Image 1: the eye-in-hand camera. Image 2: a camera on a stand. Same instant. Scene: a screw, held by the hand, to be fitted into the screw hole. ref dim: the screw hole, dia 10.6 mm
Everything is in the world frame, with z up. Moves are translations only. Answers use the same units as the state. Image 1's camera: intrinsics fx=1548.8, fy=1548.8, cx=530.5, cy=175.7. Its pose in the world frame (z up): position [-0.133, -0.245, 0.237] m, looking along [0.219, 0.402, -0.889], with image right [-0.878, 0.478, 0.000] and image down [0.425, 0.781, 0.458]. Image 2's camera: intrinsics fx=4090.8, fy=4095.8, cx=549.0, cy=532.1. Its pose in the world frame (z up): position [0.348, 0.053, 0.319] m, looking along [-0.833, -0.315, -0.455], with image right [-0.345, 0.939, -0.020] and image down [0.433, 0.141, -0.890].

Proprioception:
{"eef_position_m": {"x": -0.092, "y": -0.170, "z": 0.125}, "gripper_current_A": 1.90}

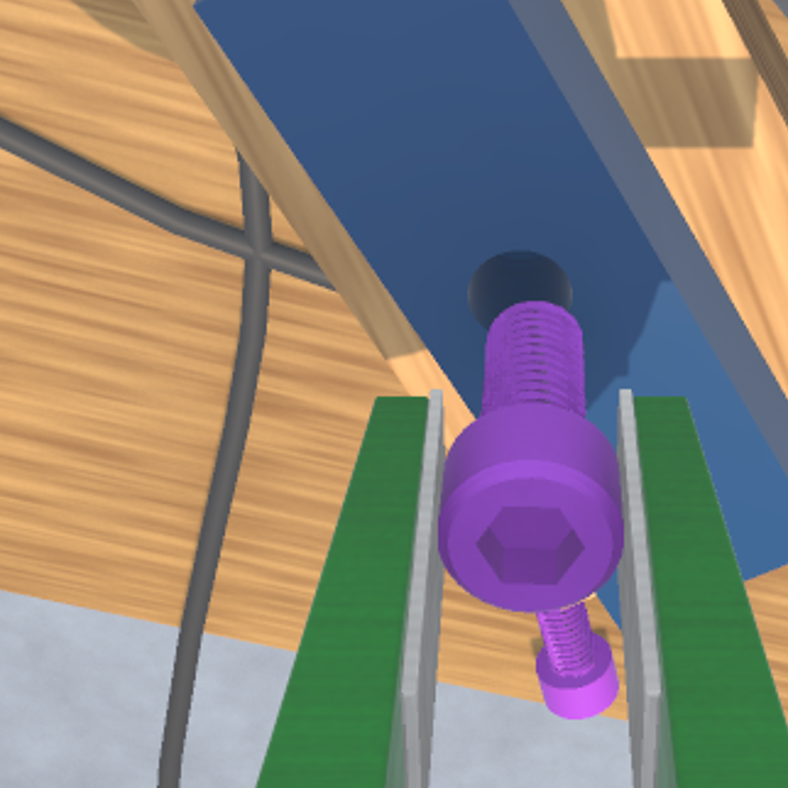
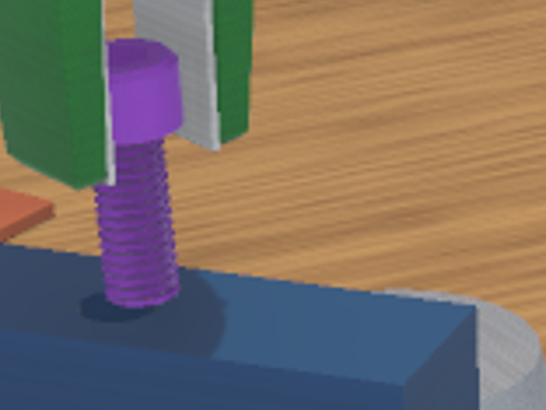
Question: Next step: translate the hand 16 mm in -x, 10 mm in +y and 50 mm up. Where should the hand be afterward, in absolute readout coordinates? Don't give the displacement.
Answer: {"x": -0.108, "y": -0.160, "z": 0.175}
